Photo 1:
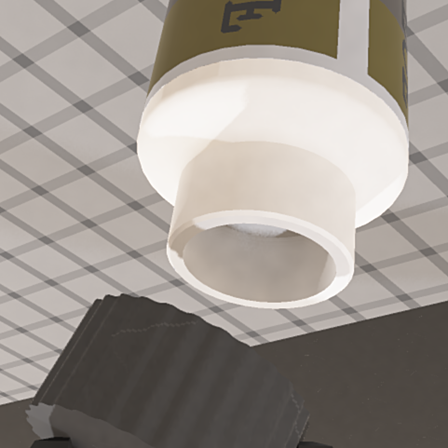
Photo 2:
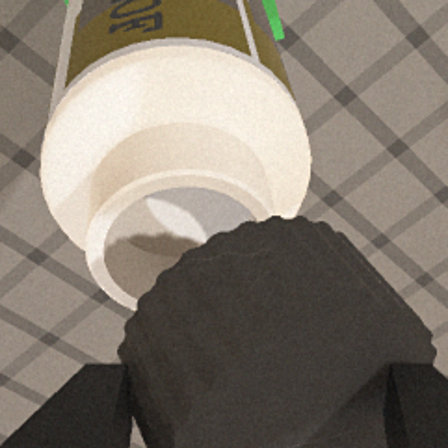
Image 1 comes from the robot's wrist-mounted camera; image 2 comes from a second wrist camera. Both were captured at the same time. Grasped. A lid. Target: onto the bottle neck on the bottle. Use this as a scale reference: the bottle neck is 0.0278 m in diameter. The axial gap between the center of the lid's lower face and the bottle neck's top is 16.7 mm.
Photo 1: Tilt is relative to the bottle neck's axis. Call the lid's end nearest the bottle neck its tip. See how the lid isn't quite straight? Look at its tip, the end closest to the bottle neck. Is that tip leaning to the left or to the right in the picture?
Right

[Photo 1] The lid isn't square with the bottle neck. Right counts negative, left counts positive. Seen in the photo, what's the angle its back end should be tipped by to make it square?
-18°

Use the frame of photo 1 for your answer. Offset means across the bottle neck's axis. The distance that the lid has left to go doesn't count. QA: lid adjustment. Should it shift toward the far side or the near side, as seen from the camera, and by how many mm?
Near side, 1.2 mm

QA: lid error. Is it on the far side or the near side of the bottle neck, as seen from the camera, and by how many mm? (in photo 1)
Far side, 1.2 mm
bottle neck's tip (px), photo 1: (258, 265)
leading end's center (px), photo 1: (195, 369)
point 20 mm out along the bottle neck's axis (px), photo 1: (244, 397)
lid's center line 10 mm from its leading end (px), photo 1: (161, 435)
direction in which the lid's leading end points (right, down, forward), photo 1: [0.45, -0.69, 0.57]
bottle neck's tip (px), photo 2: (184, 251)
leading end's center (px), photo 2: (247, 327)
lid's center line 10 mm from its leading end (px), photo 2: (284, 384)
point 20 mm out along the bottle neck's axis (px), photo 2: (192, 359)
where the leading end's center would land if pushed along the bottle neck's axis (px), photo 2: (233, 241)
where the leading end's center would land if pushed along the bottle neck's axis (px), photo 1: (211, 262)
